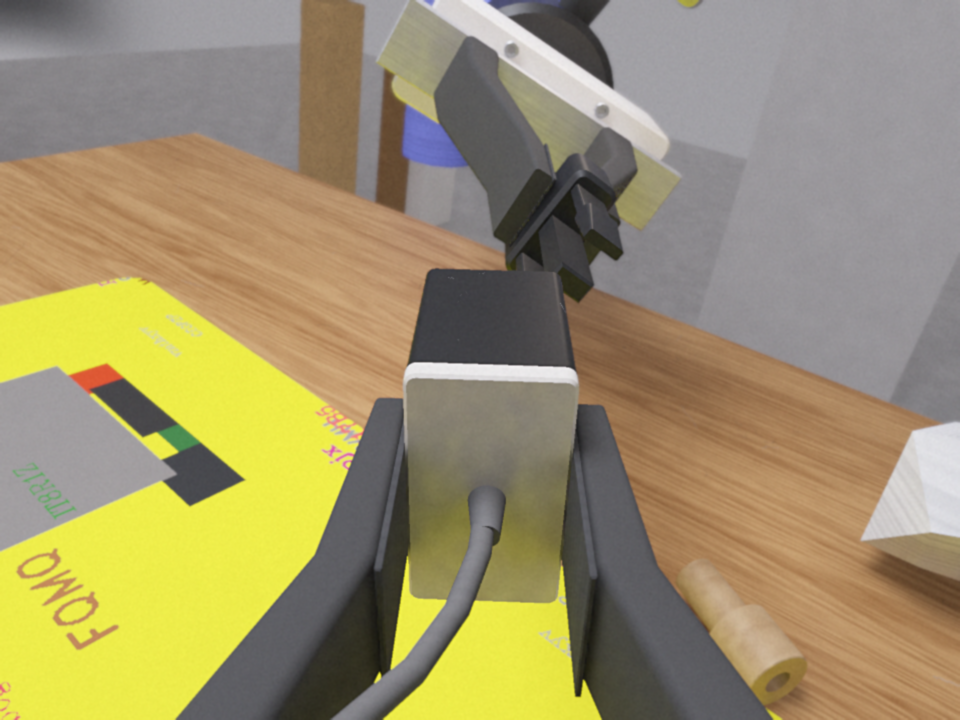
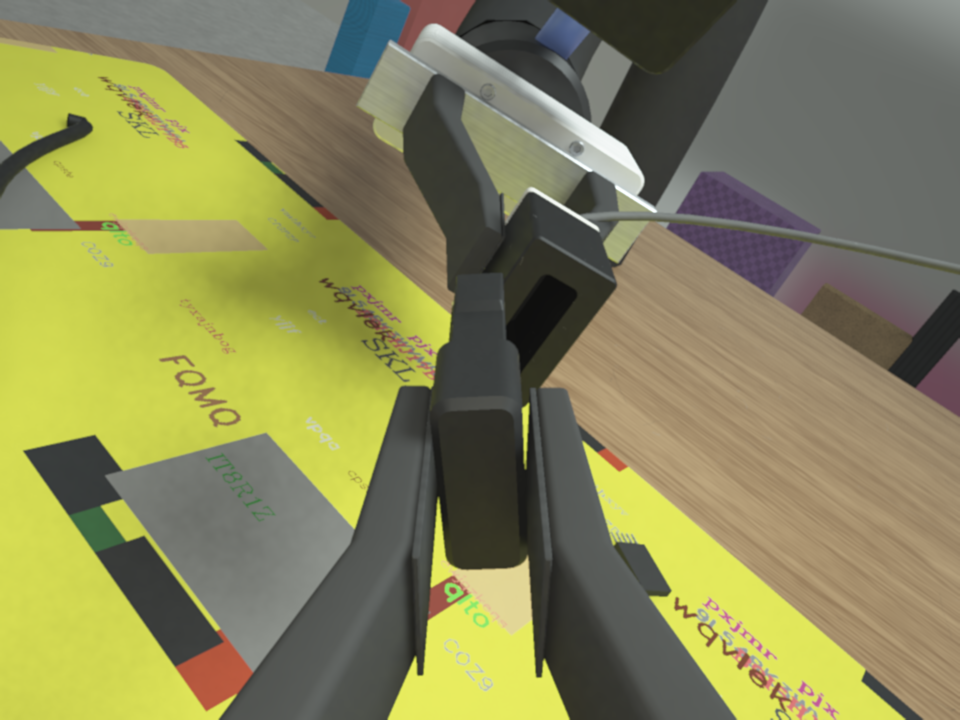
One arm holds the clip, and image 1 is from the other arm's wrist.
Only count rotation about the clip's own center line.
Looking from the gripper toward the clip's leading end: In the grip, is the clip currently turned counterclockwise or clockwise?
counterclockwise
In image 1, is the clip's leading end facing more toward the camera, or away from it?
toward
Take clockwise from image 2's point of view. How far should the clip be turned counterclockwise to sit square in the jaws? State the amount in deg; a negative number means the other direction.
-4
